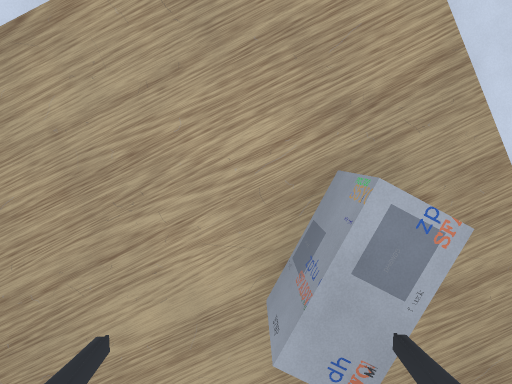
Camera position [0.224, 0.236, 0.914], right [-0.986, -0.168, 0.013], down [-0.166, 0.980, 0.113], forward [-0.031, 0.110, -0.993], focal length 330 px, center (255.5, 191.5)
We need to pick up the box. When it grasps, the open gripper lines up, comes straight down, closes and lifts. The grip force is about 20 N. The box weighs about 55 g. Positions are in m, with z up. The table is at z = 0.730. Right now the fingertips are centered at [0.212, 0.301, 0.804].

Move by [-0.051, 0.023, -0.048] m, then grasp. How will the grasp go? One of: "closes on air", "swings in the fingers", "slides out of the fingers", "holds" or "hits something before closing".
slides out of the fingers

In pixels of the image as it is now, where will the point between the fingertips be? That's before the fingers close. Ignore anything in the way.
[342, 345]

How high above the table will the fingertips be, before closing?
0.026 m

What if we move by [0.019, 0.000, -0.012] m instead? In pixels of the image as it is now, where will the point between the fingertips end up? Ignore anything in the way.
[204, 317]

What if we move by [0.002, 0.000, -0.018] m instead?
[246, 316]

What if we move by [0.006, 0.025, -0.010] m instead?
[225, 383]
